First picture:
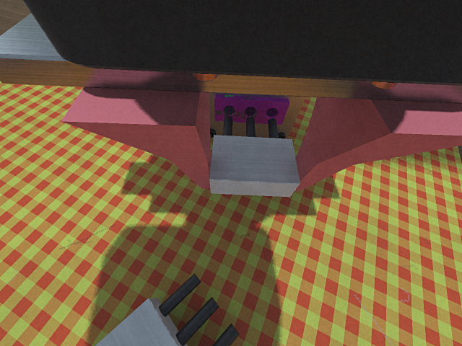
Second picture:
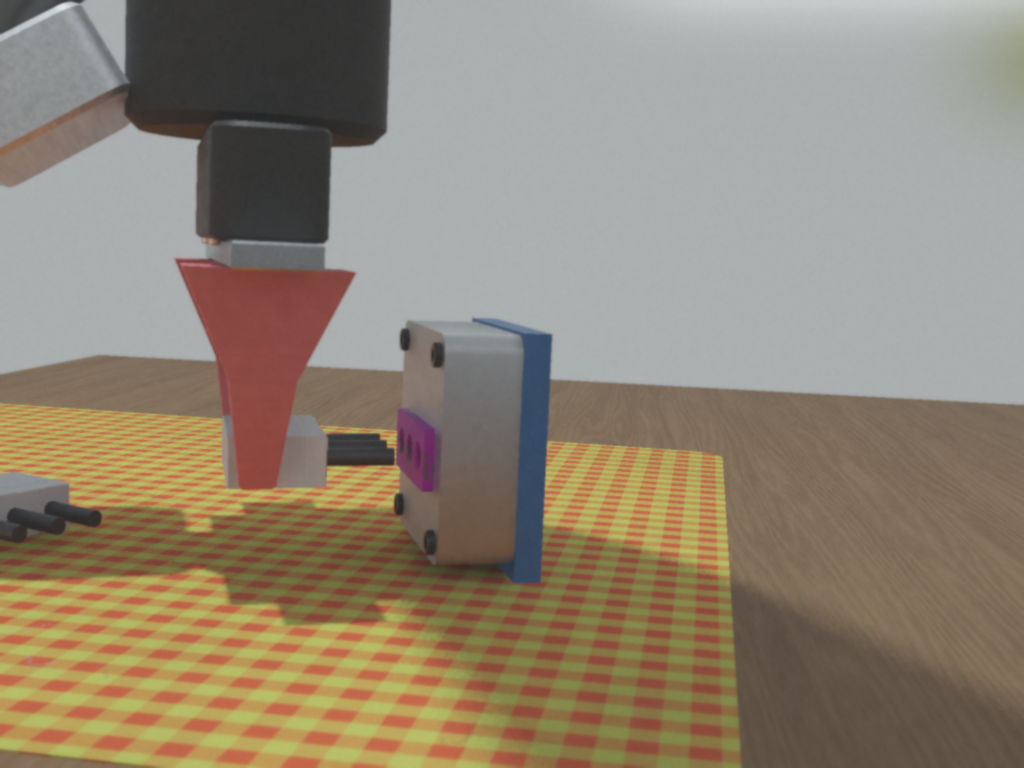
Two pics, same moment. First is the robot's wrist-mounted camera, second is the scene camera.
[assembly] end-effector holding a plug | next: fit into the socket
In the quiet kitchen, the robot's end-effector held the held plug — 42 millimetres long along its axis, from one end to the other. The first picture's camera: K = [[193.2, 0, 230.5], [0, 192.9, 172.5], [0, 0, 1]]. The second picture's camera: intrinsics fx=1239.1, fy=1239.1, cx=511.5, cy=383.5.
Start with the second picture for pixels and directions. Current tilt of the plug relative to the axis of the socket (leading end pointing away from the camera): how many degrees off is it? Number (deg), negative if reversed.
0
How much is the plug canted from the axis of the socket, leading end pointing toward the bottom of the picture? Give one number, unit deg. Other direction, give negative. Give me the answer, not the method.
-1
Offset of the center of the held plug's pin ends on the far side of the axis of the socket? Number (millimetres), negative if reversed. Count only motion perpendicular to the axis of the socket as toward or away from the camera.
+0.3
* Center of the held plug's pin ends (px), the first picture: x=250, y=120
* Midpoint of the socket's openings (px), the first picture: x=250, y=112
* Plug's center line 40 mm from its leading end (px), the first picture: x=252, y=184
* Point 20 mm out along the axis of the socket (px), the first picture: x=251, y=138
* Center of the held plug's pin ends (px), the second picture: x=386, y=448
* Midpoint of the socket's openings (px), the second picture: x=409, y=448
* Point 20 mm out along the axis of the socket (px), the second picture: x=334, y=447
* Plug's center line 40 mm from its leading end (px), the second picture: x=233, y=450
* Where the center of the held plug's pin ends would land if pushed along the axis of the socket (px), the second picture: x=409, y=448
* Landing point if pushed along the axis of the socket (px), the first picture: x=249, y=112
